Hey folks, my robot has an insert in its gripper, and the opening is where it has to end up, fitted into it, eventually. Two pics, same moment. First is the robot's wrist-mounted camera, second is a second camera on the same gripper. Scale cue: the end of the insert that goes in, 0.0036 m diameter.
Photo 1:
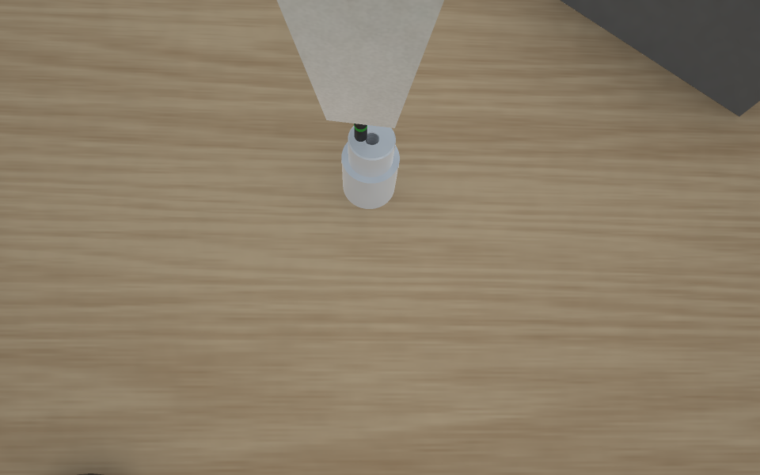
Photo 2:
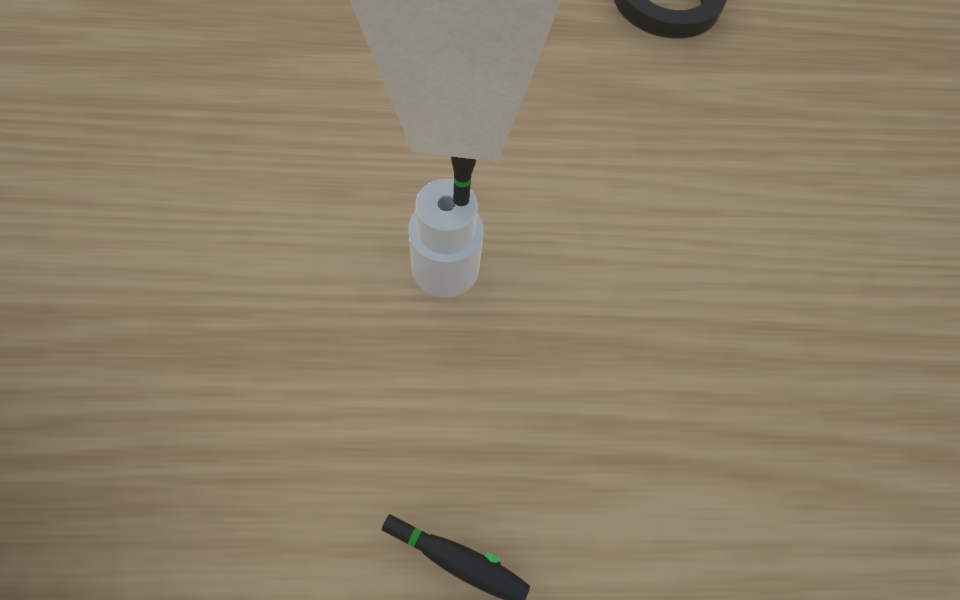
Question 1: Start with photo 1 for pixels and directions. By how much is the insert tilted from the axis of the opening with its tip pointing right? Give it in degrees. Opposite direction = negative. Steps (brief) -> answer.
Tip at [360, 136]
10 mm back along its center line: [360, 118]
If it were straight, that would be at [361, 115]
The difference has a component of 0.3 px left
At about 3.86 px/mm, that's 0.3 / 3.86 = 0.1 mm
Its top leans asin(0.1 / 10) = 1° that way, so its tip points right
Answer: 1

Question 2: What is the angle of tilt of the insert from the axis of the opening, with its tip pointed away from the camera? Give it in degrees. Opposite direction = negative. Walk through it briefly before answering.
If it were straight, the insert would be seen about 32° from end-on
It's seen about 26° from end-on
Its top leans 32 - 26 = 6° towards the camera, so its tip points away from the camera
Answer: 6

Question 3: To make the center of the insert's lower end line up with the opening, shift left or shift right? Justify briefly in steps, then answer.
Tip at [360, 136], opening at [371, 138]
Gap along the axis ≈ 1.1 mm
Pushed straight in, it lands at [360, 138]
Its miss has a component of 11.3 px left
Scale that way ≈ 3.55 px/mm
Offset = 11.3 / 3.55 = 3.2 mm
Answer: right
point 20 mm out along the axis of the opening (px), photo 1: [374, 93]
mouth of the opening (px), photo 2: [446, 203]
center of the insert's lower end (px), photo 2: [461, 200]
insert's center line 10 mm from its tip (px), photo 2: [463, 167]
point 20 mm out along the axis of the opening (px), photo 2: [447, 142]
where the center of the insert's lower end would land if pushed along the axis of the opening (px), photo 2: [461, 203]

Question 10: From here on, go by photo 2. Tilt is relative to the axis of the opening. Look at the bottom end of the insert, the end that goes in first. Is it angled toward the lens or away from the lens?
toward

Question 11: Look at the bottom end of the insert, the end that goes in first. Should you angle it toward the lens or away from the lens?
away
